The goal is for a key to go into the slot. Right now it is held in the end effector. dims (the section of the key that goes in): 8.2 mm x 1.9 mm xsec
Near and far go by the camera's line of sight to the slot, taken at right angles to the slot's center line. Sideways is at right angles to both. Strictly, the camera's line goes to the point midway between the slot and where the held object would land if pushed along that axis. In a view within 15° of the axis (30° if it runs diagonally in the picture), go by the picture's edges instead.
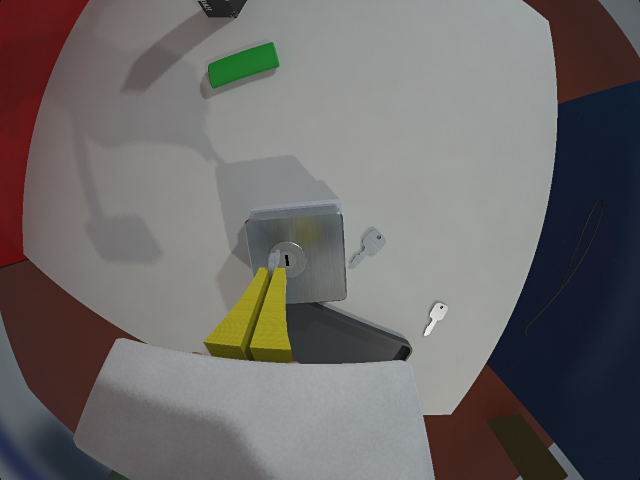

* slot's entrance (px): (287, 260)
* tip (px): (278, 253)
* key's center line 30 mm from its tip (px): (273, 270)
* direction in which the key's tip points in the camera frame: [-0.07, -0.27, 0.96]
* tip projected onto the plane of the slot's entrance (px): (281, 247)
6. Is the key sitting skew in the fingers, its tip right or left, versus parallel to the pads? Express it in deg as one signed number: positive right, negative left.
-3
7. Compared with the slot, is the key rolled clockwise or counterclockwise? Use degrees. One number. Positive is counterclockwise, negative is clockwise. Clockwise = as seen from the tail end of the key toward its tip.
-5
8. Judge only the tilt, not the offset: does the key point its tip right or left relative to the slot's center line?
left
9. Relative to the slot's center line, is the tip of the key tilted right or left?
left
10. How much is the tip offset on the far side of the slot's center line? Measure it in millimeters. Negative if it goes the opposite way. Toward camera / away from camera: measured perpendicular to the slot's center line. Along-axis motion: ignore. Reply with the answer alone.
-7.8
